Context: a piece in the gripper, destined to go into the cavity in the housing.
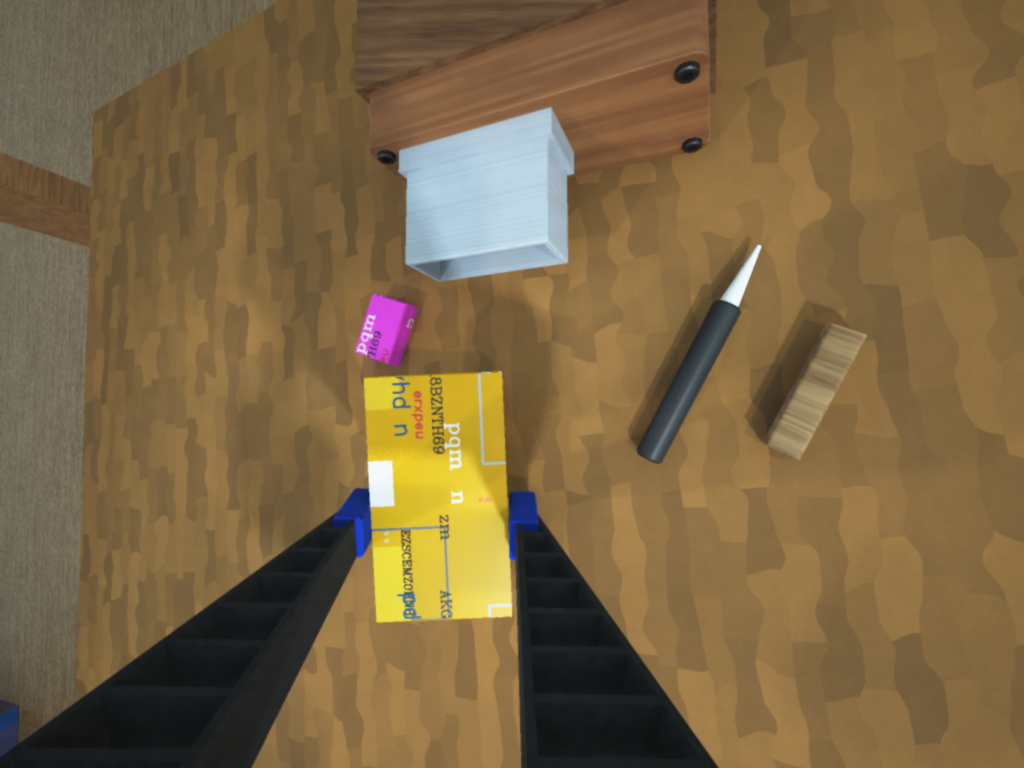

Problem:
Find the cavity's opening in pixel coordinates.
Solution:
(486, 264)
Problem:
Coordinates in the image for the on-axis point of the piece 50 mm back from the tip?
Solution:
(442, 517)
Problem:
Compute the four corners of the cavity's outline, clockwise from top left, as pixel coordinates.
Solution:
(412, 265), (544, 243), (561, 262), (439, 280)
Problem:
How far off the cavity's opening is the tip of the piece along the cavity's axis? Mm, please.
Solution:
36.6 mm
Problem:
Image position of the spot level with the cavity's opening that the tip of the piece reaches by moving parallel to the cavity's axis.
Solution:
(437, 270)
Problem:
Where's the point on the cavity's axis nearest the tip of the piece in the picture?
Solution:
(486, 371)
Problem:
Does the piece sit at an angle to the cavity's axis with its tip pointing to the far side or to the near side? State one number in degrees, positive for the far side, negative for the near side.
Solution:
-7
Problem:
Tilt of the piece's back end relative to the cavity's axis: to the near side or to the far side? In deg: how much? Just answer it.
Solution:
far side, 7°
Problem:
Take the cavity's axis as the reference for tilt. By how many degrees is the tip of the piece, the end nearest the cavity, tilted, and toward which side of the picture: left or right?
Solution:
3° to the left
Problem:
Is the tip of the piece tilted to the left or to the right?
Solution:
The tip is tilted to the left.
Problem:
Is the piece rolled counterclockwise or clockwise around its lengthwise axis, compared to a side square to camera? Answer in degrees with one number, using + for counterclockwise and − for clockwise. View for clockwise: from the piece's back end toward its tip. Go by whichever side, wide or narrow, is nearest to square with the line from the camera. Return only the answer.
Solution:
8
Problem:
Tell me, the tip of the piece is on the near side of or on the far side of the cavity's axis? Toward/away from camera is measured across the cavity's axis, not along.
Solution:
far side
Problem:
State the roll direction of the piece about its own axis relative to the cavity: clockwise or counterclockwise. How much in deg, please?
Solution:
clockwise, 24°
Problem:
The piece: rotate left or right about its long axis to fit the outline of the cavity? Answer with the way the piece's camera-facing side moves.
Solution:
left
